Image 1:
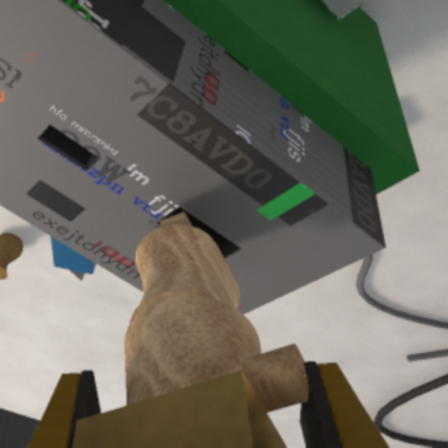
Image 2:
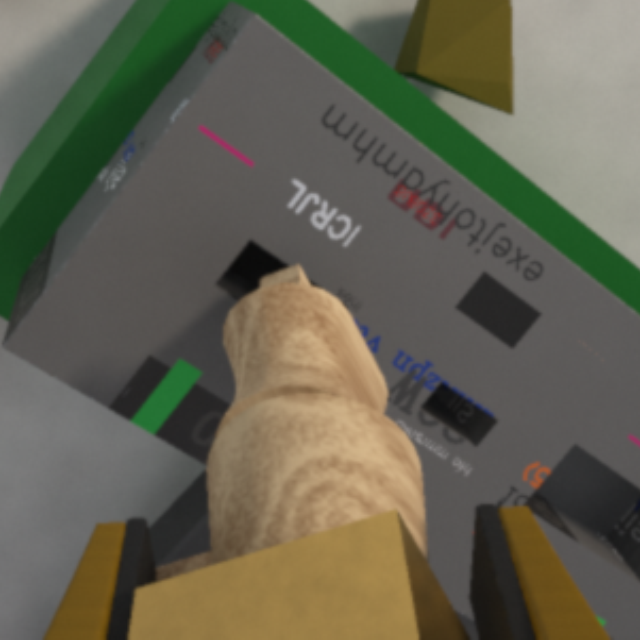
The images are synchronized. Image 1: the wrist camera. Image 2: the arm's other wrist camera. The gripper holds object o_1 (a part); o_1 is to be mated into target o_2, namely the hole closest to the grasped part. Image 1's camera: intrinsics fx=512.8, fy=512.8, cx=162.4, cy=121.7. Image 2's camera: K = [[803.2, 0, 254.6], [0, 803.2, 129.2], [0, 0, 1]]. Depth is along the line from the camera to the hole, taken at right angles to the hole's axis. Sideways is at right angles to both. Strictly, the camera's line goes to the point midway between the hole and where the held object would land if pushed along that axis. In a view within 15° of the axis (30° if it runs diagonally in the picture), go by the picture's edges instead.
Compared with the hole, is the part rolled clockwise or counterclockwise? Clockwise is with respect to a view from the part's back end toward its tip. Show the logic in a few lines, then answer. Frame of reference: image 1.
Across its tip, its midline runs from [176, 245] to [198, 237]
Matched to the hole, that would run from [179, 248] to [195, 233]
So it's rolled about 26° clockwise
Answer: clockwise
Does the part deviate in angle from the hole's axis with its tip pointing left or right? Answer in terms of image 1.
left
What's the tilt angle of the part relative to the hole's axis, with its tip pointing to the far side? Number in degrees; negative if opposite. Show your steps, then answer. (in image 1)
If it were straight, the part would be seen about 52° from end-on
It's seen about 39° from end-on
Its back end leans 52 - 39 = 13° to the near side, so its tip points to the far side
Answer: 13
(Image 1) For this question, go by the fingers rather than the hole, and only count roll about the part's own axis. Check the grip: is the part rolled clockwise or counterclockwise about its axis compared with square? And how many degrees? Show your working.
Across its tip, its midline runs from [176, 245] to [198, 237]
Square in the fingers, that would run from [175, 242] to [199, 240]
So it's rolled about 21° counterclockwise
Answer: counterclockwise, 21°
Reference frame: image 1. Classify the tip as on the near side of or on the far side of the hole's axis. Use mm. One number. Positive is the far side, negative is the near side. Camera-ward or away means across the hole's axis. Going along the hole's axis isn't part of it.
-1.0
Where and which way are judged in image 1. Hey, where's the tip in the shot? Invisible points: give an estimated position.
[187, 241]
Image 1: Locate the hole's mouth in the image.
[199, 235]
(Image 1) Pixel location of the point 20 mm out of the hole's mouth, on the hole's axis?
[188, 301]
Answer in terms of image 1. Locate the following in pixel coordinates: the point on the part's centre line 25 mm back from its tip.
[190, 314]
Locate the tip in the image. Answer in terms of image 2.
[303, 310]
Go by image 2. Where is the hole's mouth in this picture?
[282, 296]
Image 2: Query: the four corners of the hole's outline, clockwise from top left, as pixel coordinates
[250, 241], [346, 307], [313, 348], [216, 284]
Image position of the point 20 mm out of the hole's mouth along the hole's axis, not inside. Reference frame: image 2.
[309, 353]
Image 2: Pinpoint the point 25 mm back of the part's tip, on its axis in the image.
[310, 424]
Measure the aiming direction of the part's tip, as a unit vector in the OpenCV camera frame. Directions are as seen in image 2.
[0.01, -0.44, 0.90]
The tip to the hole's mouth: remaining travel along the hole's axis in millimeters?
3.4 mm
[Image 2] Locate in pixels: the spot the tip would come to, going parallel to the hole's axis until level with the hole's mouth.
[298, 301]
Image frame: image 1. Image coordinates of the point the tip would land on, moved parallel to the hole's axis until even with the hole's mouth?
[189, 231]
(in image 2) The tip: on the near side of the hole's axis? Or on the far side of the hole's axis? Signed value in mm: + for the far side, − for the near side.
2.3
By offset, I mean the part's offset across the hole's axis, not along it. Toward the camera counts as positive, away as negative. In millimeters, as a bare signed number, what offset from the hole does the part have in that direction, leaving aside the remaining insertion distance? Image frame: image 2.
-2.3
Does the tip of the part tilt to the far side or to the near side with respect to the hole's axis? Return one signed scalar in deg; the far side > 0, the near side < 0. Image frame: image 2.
-8
